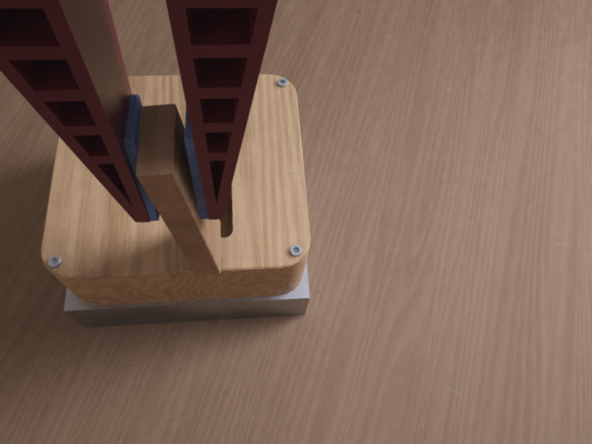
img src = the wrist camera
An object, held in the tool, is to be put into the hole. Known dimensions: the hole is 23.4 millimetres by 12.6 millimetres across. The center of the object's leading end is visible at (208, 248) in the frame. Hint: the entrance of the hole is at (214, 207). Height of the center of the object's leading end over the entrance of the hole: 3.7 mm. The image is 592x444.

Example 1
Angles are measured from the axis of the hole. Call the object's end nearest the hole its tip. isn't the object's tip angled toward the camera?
yes
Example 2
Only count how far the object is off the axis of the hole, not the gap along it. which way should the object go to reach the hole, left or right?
right
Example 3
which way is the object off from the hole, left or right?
left
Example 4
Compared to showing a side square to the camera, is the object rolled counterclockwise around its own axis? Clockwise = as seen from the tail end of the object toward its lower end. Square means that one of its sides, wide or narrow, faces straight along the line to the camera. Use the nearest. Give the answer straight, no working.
no
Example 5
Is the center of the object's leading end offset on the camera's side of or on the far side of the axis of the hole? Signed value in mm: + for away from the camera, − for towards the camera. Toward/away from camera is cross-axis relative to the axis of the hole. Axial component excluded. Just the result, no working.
-16.3
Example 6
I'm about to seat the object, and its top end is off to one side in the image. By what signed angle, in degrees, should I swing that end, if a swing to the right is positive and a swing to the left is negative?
5°
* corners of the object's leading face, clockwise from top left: (196, 223), (220, 221), (221, 274), (195, 276)
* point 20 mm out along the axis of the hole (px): (209, 177)
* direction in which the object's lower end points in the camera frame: [0.03, 0.44, 0.90]
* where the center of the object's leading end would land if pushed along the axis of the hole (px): (209, 252)
